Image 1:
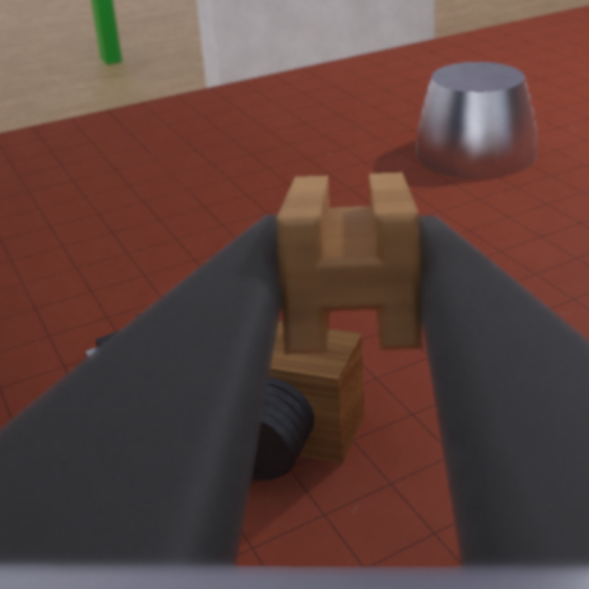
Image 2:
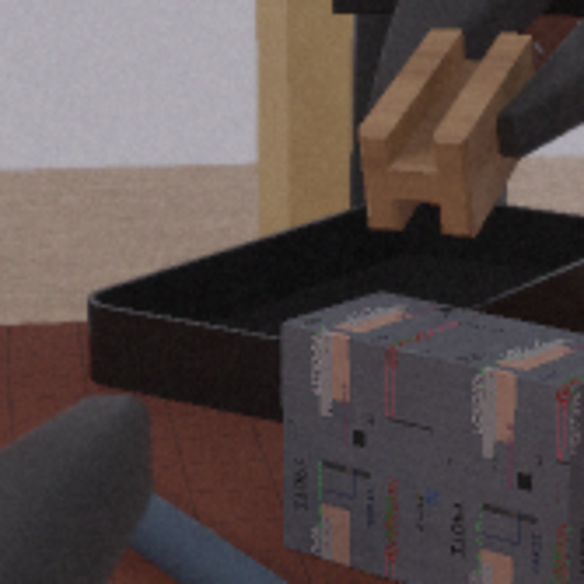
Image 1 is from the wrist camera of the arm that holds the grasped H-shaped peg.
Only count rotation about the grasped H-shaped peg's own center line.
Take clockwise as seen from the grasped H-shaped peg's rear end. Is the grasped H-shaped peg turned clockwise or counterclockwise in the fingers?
counterclockwise
